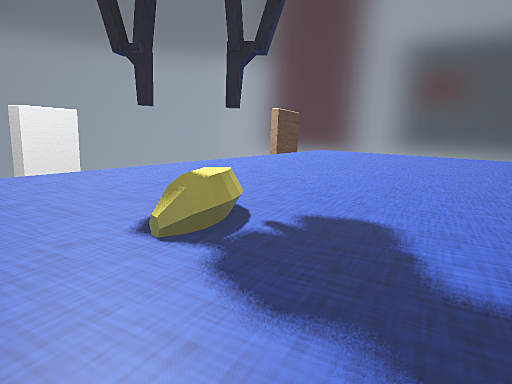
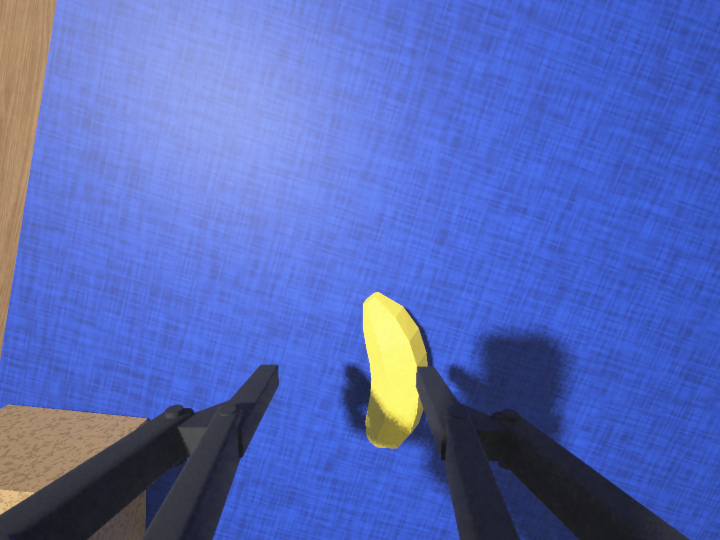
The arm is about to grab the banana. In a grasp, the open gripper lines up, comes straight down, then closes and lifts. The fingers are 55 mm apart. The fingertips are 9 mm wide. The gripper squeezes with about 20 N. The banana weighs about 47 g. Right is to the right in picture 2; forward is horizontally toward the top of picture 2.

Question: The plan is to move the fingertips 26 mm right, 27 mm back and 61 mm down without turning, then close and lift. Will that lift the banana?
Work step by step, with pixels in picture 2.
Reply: Open fingertips: (349, 370) and (440, 371)
Their height above the table: 5 mm
Way in: clear.
The fingers overlap it by 23 mm from their tips.
Width at the pads: 32 mm
Once gripped, the pads press on it head-on.
Weight: about 47 g
Center of mass: (394, 377), 3 mm horizontally from the middle of where it's gripped
The pads can hold that.
Answer: Yes.

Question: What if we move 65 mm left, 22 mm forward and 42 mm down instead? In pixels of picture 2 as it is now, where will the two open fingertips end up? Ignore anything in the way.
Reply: (172, 298) and (277, 299)

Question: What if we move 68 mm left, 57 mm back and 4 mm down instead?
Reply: (132, 492) and (257, 493)

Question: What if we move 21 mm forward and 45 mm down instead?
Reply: (298, 297) and (402, 299)

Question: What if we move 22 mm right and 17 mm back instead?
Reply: (334, 414) and (469, 416)
